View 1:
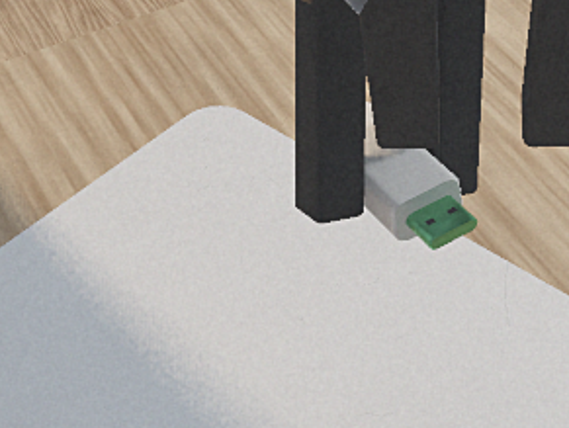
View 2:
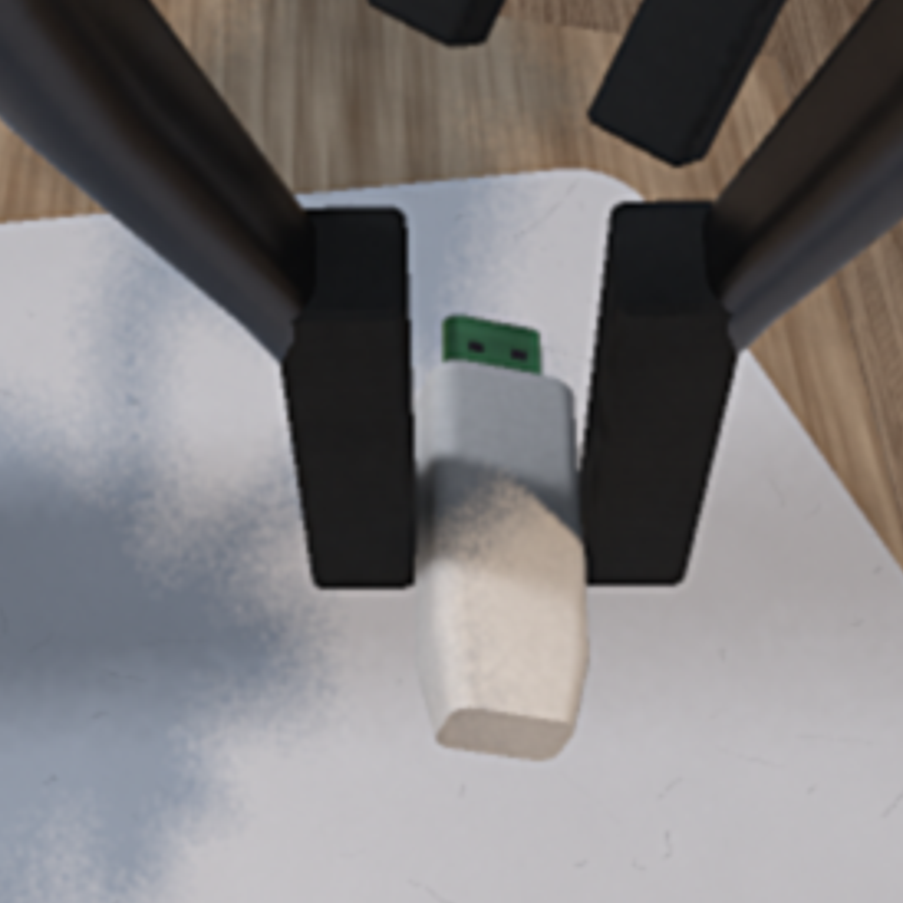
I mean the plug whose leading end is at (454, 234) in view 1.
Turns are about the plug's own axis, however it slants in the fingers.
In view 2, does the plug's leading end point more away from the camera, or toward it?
away
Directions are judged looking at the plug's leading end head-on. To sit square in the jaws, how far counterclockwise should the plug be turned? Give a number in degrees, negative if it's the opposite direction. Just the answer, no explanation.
-18.0
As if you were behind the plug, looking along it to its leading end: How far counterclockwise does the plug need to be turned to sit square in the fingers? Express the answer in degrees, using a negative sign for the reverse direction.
18.0
